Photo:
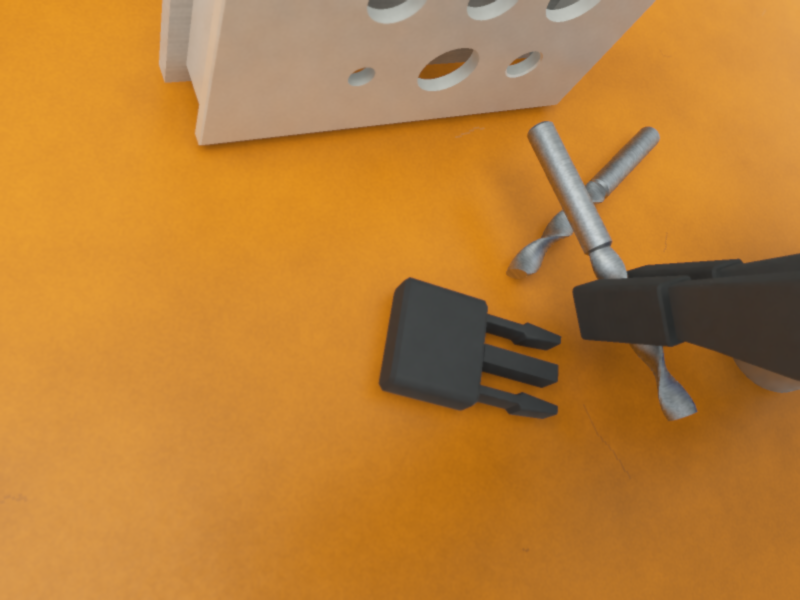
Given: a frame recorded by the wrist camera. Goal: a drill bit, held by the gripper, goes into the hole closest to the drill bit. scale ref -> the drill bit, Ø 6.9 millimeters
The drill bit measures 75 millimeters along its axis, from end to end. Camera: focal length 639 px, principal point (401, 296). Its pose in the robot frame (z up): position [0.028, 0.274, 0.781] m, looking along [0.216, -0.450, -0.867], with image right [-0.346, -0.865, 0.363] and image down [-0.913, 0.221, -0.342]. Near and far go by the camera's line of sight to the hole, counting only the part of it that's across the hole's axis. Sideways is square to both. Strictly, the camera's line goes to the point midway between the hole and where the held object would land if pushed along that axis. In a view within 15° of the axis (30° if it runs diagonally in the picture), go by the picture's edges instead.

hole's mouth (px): (524, 64)
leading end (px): (538, 127)
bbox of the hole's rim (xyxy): [507, 52, 541, 76]
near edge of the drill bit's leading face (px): (536, 124)
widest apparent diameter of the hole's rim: 38 px
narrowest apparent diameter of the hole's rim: 16 px
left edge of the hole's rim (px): (507, 73)
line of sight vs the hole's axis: 64 deg
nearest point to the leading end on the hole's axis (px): (550, 121)
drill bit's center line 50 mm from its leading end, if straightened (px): (624, 314)
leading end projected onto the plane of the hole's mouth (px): (512, 71)

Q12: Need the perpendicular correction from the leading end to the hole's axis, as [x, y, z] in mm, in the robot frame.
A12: [0.0, -2.1, 2.3]

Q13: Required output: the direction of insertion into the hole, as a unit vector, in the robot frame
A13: [1.00, 0.00, 0.00]

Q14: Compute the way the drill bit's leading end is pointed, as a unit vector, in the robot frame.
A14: [1.00, 0.04, 0.00]

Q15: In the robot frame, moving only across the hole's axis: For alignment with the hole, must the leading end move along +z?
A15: yes

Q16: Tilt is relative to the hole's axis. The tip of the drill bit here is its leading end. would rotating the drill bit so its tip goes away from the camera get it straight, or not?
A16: yes

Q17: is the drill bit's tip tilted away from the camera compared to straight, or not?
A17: no

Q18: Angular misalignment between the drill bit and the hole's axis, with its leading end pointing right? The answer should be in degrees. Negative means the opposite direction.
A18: -2

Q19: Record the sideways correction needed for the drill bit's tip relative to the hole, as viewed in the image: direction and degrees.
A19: Right, 2°

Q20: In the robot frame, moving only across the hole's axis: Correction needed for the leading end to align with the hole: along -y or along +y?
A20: -y
